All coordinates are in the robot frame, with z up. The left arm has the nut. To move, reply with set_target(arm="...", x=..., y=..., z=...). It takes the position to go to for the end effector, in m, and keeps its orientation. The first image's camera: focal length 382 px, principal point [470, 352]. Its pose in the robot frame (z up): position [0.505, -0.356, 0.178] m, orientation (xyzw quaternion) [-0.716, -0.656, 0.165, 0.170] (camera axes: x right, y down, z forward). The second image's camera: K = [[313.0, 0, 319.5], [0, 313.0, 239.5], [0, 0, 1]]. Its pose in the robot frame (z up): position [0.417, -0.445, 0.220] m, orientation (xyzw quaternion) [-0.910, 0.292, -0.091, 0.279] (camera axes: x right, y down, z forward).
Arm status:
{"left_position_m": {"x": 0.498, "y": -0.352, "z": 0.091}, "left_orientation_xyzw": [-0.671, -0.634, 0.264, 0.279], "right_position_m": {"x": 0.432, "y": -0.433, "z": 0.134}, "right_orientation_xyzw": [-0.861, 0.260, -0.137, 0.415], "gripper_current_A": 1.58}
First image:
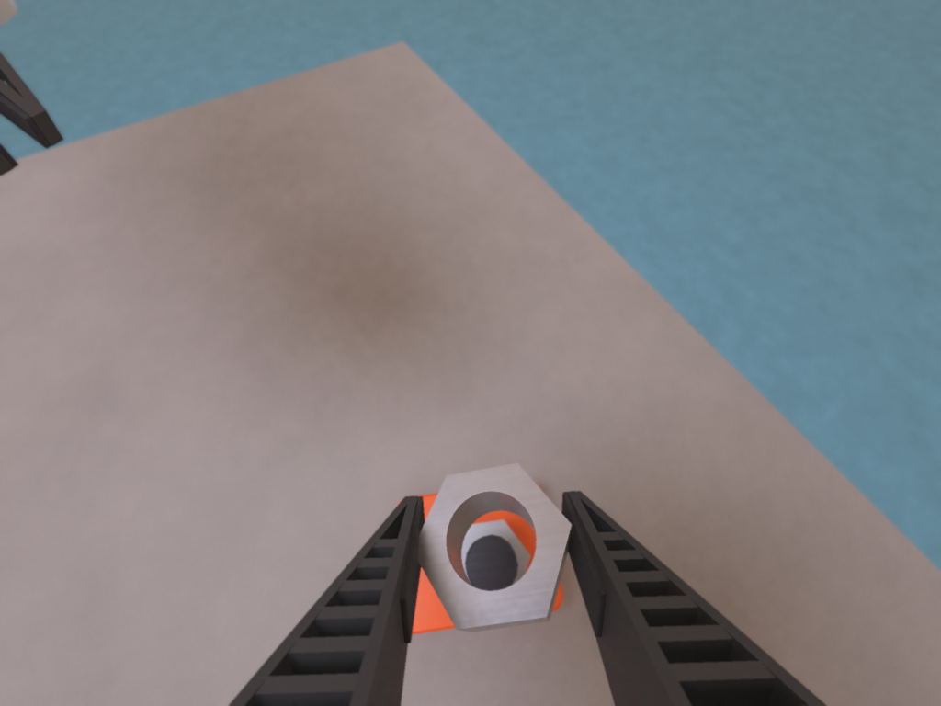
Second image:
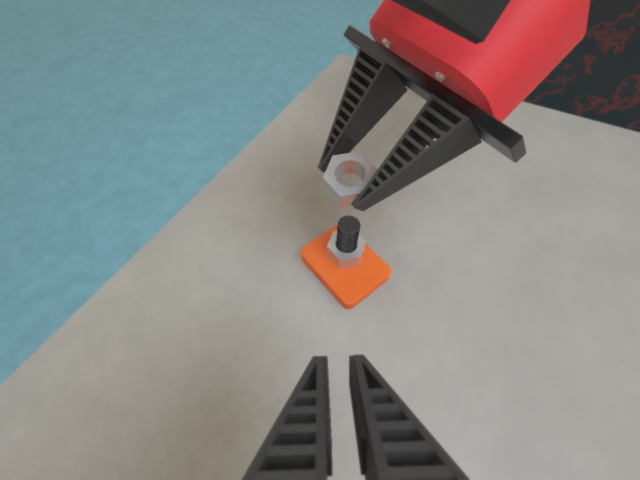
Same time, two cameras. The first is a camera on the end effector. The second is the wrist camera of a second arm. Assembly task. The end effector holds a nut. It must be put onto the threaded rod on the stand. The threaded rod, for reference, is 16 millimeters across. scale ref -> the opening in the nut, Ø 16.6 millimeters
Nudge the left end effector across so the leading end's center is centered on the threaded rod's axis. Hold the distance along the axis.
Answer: set_target(arm="left", x=0.501, y=-0.353, z=0.091)
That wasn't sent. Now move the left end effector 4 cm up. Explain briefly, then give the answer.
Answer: Now at {"x": 0.498, "y": -0.352, "z": 0.091}
Move by {"x": 0.000, "y": 0.000, "z": 0.040}
x: 0.498 + 0.000 = 0.498
y: -0.352 + 0.000 = -0.352
z: 0.091 + 0.040 = 0.131
Answer: set_target(arm="left", x=0.498, y=-0.352, z=0.131)
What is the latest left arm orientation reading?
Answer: [-0.671, -0.634, 0.264, 0.279]
